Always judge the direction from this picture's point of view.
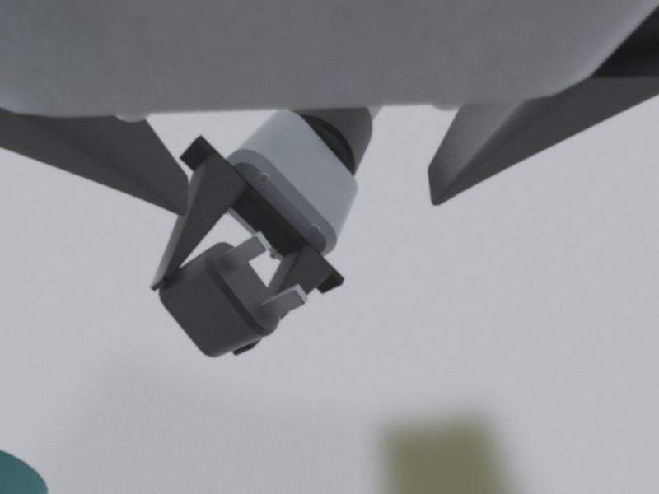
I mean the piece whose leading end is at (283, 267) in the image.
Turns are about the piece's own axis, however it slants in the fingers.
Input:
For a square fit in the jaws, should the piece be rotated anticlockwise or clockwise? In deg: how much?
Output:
Anticlockwise, 12°
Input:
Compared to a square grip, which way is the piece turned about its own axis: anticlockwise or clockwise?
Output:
Clockwise
